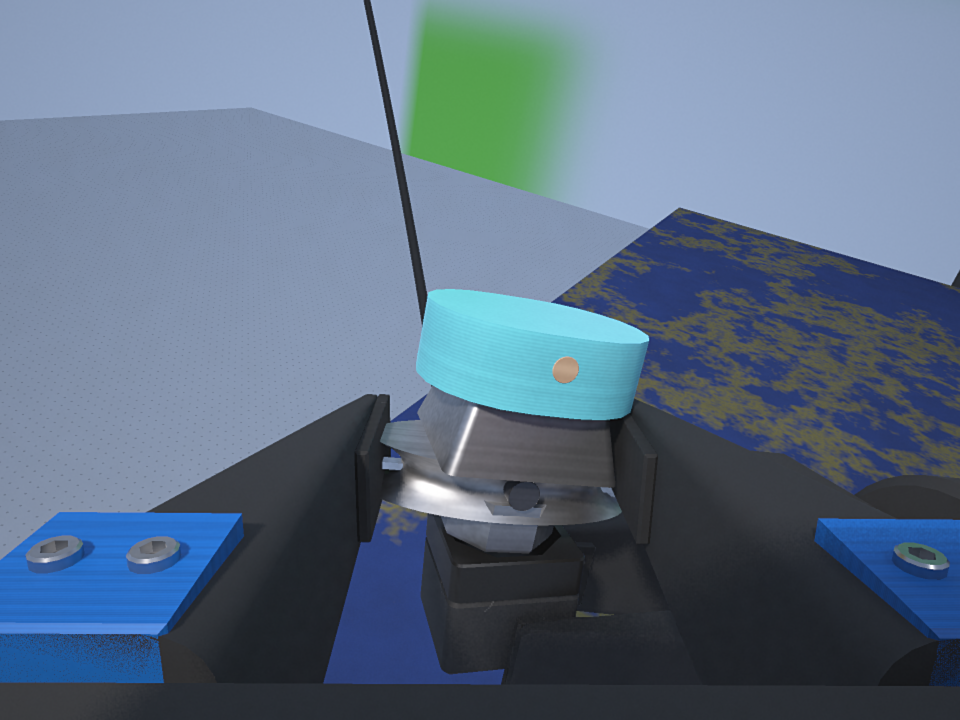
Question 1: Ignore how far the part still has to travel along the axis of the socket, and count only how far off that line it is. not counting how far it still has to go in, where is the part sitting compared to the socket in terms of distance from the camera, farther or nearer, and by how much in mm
nearer, 2.2 mm

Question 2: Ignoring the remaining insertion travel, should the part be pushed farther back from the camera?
Yes.

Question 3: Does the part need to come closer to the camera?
No.

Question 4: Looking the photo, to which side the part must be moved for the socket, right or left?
Right

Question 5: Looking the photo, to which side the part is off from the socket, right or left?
Left

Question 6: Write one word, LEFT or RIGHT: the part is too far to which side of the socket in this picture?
LEFT

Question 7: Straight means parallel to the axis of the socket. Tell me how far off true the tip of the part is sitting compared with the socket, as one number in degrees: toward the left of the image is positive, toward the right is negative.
5.1°

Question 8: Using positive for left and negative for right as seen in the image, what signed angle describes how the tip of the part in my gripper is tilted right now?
5.1°

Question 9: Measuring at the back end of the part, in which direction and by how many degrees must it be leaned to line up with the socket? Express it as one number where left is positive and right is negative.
+5.1°
